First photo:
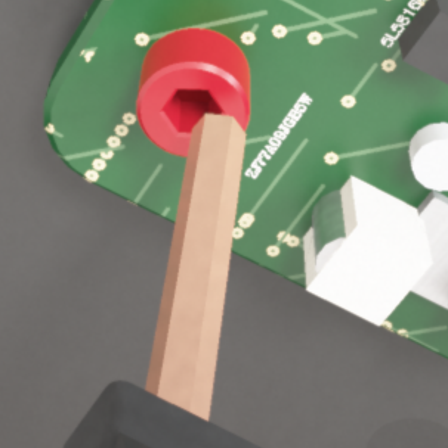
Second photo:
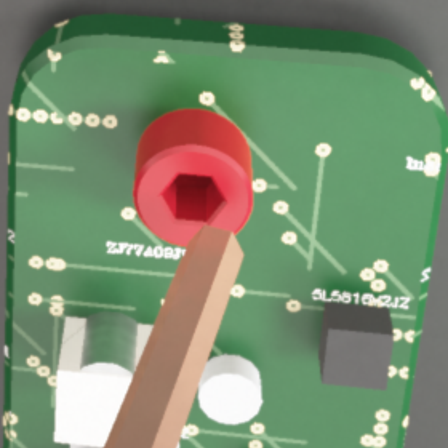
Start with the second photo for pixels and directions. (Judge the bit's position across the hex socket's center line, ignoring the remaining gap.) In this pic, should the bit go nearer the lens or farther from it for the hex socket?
Nearer
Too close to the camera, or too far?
Too far.
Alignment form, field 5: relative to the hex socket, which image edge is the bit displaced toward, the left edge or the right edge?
Right edge
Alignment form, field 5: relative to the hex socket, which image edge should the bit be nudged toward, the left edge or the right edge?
Left edge
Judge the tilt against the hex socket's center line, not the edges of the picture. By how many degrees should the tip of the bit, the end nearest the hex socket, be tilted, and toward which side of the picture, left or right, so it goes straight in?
13.0° to the left
